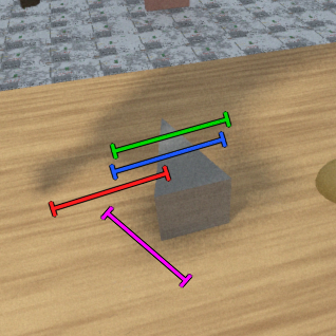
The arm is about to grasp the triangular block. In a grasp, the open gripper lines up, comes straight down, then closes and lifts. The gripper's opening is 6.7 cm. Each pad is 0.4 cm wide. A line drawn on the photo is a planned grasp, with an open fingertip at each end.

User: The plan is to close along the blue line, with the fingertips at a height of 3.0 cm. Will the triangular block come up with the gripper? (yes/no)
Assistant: yes
